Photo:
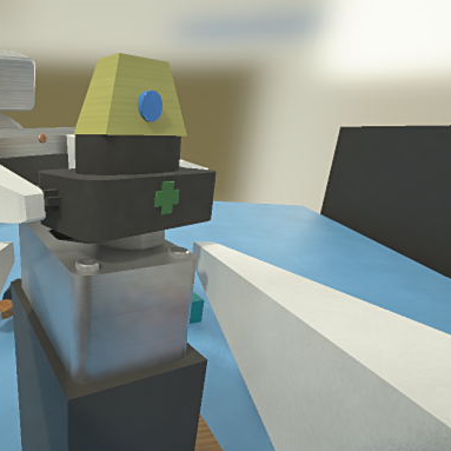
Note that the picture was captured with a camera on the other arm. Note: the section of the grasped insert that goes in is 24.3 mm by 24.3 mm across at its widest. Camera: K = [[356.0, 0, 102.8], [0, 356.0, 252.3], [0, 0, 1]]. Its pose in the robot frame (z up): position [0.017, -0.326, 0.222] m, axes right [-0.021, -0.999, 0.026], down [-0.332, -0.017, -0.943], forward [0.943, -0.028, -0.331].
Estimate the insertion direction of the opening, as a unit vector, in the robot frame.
[0.00, 0.00, -1.00]
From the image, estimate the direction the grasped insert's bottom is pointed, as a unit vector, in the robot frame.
[-0.02, -0.01, -1.00]
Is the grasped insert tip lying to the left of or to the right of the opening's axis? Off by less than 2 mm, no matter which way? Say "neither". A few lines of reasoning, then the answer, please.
Bottom at [128, 239], opening at [88, 231]
Gap along the axis ≈ 0.7 mm
Pushed straight in, it lands at [128, 241]
Its miss has a component of 39.5 px to the right
Scale that way ≈ 2.78 px/mm
Offset = 39.5 / 2.78 = 14.2 mm
Answer: right
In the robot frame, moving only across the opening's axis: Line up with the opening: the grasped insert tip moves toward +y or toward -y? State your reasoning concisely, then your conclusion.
Move to the right ≈ -14.2 mm, along [-0.04, -1.00, 0.00]
Move away from the viewer ≈ 10.6 mm, along [1.00, -0.04, 0.00]
y: -14.2 × -1.0 + 10.6 × -0.04 = 13.8 mm
Answer: +y
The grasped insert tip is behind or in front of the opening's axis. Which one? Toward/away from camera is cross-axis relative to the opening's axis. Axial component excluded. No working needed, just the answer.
in front
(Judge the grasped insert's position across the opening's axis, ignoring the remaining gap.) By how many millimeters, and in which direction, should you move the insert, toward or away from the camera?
10.6 mm away from the camera
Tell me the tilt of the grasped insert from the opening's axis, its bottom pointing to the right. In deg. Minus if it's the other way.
+1
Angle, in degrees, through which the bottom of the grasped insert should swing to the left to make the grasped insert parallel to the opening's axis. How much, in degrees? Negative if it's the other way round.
+1
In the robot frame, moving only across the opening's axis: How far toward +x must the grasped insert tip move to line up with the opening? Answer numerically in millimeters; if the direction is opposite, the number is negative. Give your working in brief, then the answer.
Move to the right ≈ -14.2 mm, along [-0.04, -1.00, 0.00]
Move away from the viewer ≈ 10.6 mm, along [1.00, -0.04, 0.00]
x: -14.2 × -0.04 + 10.6 × 1.0 = 11.2 mm
Answer: +11.2
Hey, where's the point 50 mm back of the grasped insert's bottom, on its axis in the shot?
[133, 79]
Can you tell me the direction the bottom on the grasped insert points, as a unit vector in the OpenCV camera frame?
[-0.01, 0.95, 0.31]
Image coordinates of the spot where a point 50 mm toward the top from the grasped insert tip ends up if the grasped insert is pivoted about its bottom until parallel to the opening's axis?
[136, 78]
